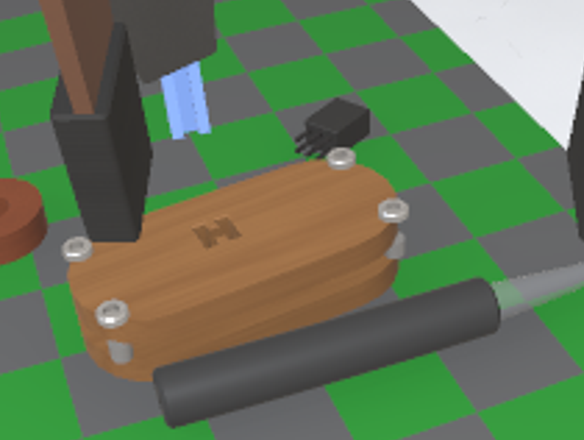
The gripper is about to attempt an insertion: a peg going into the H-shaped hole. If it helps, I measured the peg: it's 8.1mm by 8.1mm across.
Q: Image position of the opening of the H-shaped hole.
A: (217, 230)
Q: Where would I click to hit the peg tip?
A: (189, 128)
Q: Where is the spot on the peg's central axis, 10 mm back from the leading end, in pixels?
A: (182, 86)
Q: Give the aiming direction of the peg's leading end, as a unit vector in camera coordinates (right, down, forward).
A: [0.10, 0.88, 0.47]
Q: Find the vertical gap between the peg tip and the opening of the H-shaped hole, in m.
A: 0.0267
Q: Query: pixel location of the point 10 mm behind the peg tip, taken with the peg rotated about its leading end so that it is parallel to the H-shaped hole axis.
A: (184, 88)
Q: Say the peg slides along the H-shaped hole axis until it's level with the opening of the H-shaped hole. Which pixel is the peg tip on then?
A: (204, 228)
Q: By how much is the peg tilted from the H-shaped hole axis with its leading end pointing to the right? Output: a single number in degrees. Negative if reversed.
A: 2
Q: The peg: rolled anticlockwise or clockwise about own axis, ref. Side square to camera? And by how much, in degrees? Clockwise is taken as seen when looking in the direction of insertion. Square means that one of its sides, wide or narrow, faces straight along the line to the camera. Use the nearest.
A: Hard to tell from this view: probably between 7° clockwise and 23° anticlockwise. A closer look or another angle would help.
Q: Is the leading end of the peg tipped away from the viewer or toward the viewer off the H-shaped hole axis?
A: Toward
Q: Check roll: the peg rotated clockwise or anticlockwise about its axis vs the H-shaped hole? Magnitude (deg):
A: Can't tell exactly from this view: probably between 34° clockwise and 4° clockwise. I'd look again from closer, or from another side.
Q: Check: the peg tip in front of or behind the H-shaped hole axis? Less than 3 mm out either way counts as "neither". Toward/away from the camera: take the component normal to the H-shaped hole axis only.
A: neither
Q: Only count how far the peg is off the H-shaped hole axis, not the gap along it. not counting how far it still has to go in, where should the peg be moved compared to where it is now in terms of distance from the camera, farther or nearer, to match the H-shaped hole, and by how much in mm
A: nearer, 1.7 mm
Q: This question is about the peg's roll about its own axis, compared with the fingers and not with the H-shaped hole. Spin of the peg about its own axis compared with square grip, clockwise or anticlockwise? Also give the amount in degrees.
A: Hard to tell from this view: probably between 18° clockwise and 12° anticlockwise. A closer look or another angle would help.
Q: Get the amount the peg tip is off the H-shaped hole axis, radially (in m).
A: 0.0033
